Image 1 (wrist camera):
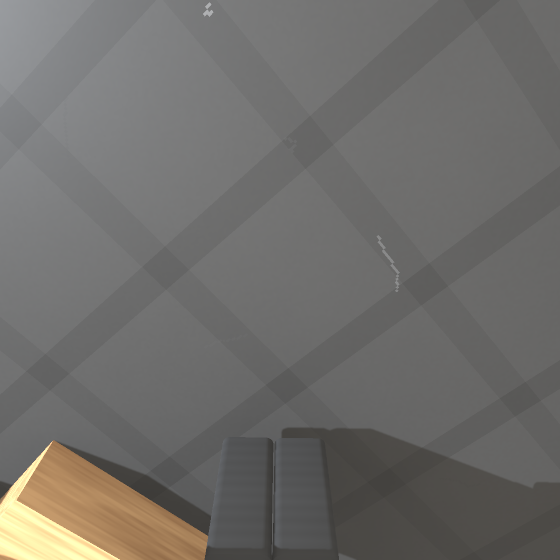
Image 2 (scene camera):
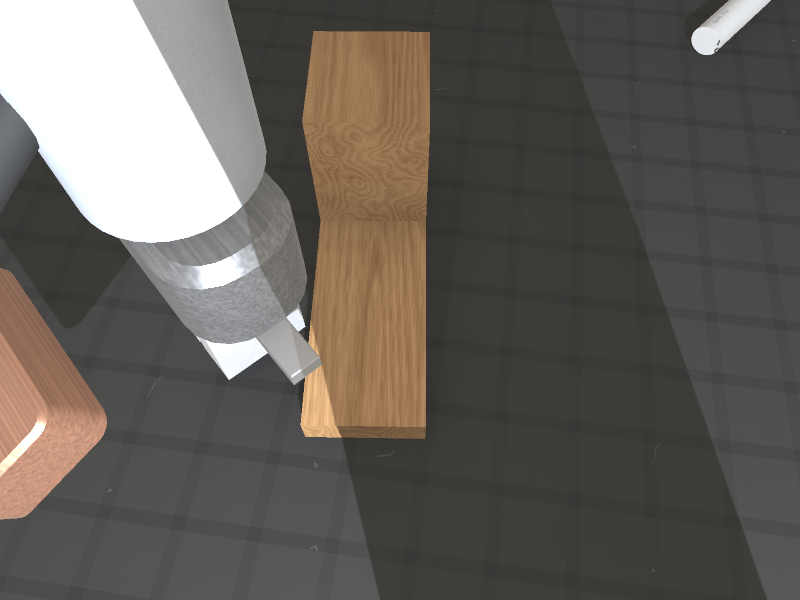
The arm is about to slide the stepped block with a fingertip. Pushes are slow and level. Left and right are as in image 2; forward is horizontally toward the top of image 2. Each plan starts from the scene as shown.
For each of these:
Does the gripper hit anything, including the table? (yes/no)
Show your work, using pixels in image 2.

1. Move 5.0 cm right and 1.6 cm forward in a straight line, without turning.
Path of the gripper's tip: [255, 351] to [379, 316]
Height above the table: 0.7 cm to 0.7 cm
After 0.9 cm, a finger hits the stepped block at [310, 333].
Answer: yes

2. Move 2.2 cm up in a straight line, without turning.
Path of the gripper's tip: [255, 351] to [244, 326]
Height above the table: 0.7 cm to 2.9 cm
Nothing is in the way.
Answer: no
